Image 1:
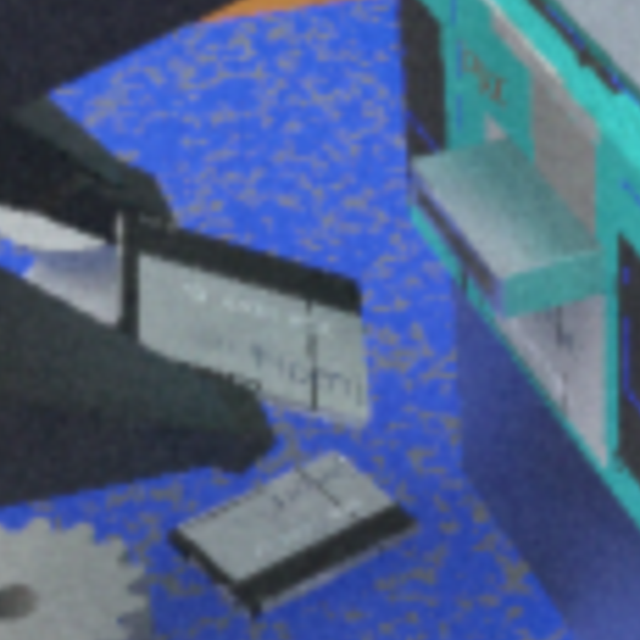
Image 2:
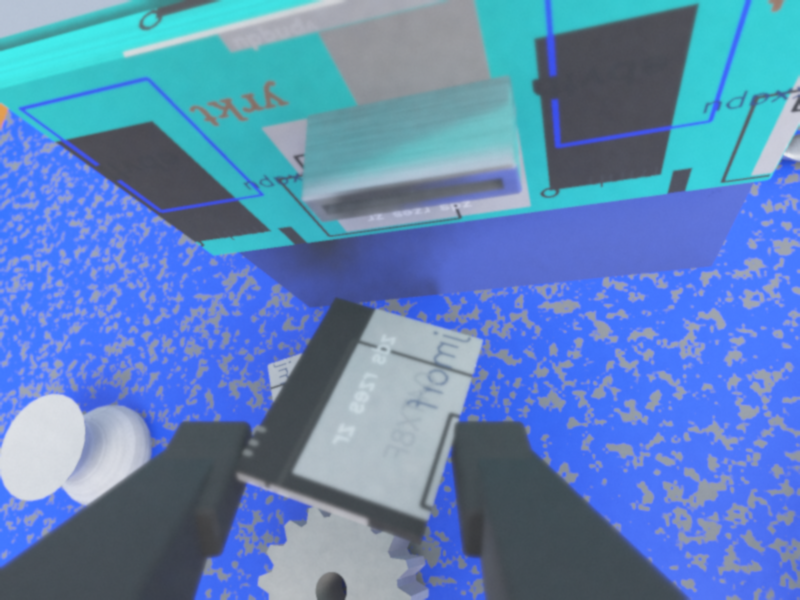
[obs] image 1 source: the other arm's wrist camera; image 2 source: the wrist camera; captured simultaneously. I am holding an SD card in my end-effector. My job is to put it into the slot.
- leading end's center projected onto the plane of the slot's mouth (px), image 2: (407, 256)
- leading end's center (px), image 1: (361, 352)
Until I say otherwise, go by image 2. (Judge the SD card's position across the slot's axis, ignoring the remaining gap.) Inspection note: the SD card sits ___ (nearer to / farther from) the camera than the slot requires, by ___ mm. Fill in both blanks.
Farther from, 18.5 mm
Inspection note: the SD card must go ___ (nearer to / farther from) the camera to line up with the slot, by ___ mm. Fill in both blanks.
Nearer to, 18.5 mm
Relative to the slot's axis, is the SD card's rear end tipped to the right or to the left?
left
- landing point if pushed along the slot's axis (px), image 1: (443, 330)
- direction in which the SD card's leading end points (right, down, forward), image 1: [0.81, 0.24, 0.54]
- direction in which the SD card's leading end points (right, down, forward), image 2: [0.31, -0.66, 0.68]
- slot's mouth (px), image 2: (410, 197)
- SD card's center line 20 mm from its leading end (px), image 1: (212, 311)
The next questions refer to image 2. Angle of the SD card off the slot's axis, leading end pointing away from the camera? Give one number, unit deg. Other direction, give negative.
25
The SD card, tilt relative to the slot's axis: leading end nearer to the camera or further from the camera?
further
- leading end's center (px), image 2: (407, 321)
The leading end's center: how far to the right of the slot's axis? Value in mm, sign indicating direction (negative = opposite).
-0.4
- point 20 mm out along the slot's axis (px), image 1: (297, 278)
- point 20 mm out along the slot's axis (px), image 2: (410, 341)
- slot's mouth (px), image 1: (453, 239)
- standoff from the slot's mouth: 11.2 mm
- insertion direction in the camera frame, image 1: [0.86, -0.27, 0.43]
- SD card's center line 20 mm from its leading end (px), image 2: (361, 425)
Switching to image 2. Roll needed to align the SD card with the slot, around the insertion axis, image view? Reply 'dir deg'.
ccw 17
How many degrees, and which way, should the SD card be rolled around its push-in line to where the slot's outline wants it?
17° counterclockwise.
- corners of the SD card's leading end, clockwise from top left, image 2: (336, 296), (483, 338), (480, 347), (336, 305)
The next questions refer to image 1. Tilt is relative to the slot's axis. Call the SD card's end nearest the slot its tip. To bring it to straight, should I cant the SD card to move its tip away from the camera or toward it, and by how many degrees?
Tip toward the camera, 9°
